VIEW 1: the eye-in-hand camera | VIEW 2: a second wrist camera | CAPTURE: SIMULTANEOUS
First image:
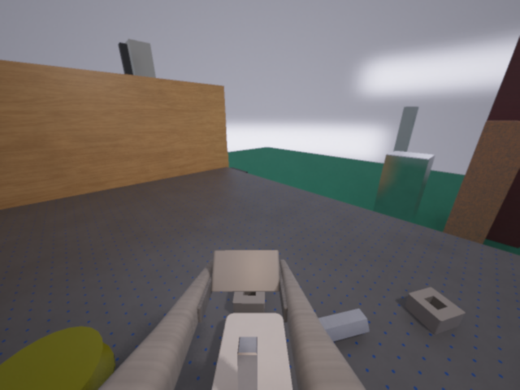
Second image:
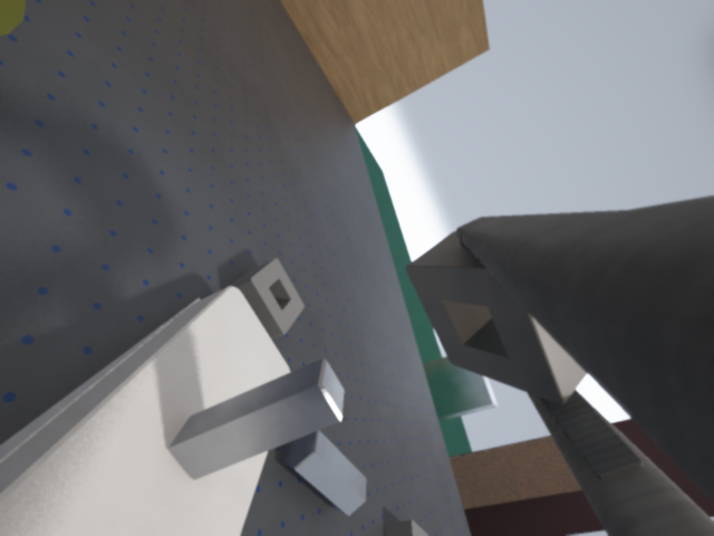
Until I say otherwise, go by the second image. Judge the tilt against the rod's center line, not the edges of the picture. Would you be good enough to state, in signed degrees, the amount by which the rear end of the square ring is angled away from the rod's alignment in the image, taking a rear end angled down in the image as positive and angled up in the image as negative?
-16.5°
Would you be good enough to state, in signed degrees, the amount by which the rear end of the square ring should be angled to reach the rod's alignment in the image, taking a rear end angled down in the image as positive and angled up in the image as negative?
+16.5°
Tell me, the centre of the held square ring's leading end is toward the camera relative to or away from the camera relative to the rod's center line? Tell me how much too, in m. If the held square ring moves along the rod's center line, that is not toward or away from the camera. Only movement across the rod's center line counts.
Away, 0.0007 m
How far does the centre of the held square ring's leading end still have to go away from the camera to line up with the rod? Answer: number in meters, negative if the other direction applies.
-0.0007
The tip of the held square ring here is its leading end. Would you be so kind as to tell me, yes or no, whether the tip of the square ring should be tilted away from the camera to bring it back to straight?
Yes
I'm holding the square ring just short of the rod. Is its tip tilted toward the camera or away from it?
Toward the camera.
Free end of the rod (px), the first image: (247, 344)
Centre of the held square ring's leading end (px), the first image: (247, 288)
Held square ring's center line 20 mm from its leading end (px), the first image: (247, 253)
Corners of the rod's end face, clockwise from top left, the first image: (240, 336), (256, 336), (256, 352), (238, 352)
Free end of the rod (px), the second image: (334, 387)
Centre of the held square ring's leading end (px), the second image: (473, 327)
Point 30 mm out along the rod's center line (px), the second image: (439, 343)
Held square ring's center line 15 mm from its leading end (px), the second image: (508, 294)
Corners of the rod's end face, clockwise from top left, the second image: (326, 360), (344, 389), (341, 416), (322, 384)
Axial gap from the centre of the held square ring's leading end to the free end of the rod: 0.0394 m
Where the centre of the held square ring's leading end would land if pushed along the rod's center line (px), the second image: (334, 386)
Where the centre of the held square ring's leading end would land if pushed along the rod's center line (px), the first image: (248, 343)
